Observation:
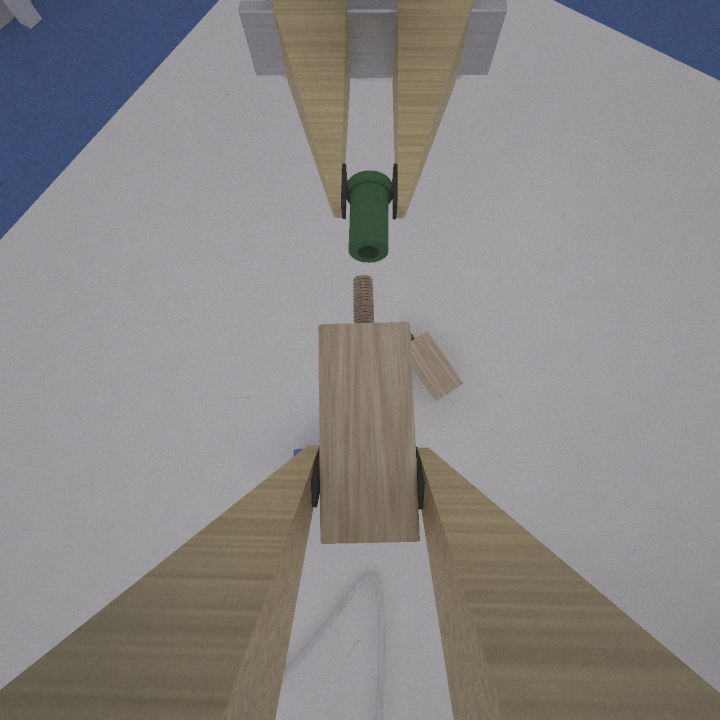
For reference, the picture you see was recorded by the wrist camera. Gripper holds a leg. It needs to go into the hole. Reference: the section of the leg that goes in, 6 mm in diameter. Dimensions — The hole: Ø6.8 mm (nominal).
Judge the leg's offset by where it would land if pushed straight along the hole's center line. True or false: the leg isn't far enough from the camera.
False
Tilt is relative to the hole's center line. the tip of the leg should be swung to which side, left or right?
right
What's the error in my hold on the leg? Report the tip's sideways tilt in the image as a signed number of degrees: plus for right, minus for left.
-2.4°
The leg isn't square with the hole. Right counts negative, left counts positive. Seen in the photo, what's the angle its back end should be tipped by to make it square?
2.4°
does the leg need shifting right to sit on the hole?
yes
